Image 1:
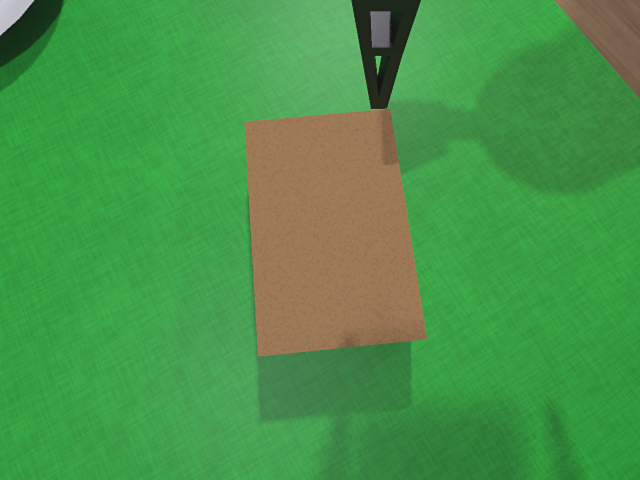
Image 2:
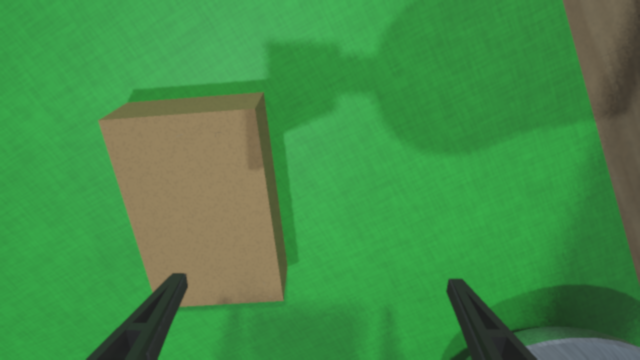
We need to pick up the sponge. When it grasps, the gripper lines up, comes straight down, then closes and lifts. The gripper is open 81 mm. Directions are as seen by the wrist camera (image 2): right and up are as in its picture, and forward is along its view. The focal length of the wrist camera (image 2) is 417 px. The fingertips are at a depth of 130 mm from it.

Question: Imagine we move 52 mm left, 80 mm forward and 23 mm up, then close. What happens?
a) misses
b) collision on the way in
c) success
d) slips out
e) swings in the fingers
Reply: c

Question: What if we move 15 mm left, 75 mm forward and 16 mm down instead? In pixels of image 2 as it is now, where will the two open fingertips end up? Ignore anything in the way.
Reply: (204, 275) and (369, 278)

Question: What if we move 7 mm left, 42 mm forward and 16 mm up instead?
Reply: (203, 216) and (399, 219)
